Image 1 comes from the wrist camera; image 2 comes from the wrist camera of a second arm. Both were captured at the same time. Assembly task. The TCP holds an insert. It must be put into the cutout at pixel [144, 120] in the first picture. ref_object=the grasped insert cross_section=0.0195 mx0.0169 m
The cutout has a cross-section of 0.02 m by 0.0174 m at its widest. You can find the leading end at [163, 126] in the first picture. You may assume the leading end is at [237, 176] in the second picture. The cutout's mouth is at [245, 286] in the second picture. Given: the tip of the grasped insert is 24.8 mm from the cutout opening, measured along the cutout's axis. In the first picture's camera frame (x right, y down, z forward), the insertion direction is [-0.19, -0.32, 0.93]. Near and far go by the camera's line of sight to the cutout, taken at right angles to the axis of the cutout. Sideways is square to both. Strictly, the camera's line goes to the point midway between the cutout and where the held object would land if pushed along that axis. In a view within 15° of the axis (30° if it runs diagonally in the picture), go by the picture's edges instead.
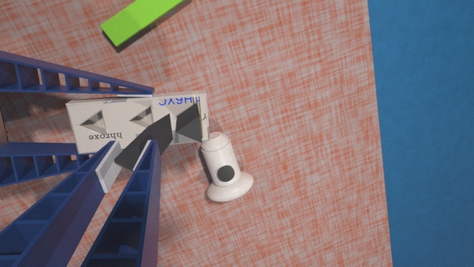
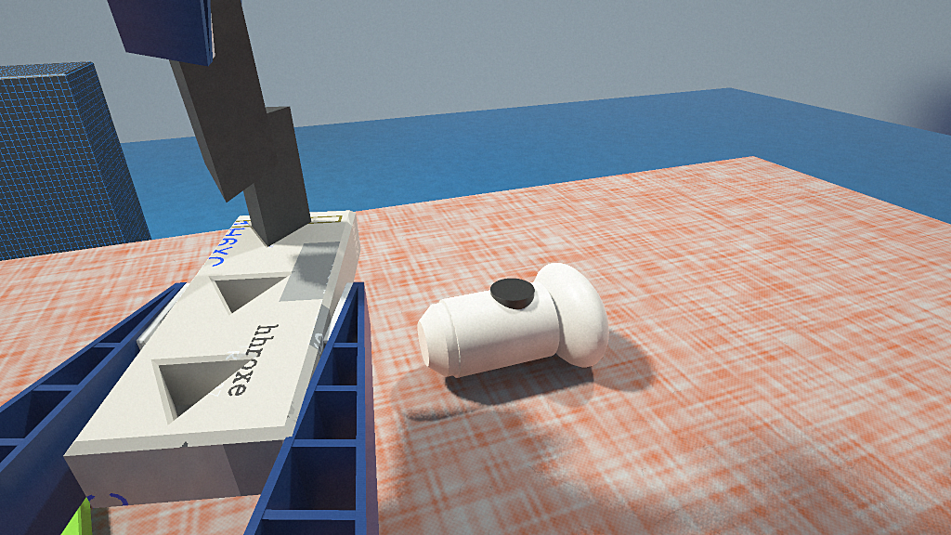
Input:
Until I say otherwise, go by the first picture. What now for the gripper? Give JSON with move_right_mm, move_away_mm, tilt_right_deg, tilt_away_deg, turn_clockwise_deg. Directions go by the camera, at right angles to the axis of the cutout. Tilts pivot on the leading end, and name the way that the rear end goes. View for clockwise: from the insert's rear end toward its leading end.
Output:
{"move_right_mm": -14.0, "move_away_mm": 7.8, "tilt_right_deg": 13, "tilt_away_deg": -10, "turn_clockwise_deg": 0}
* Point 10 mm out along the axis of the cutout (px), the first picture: [142, 123]
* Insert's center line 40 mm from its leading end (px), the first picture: [139, 153]
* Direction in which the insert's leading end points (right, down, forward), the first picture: [0.09, -0.40, 0.91]
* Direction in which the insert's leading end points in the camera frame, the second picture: [-0.07, 0.70, 0.71]
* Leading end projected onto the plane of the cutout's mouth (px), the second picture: [257, 257]
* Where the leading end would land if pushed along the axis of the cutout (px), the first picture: [165, 116]
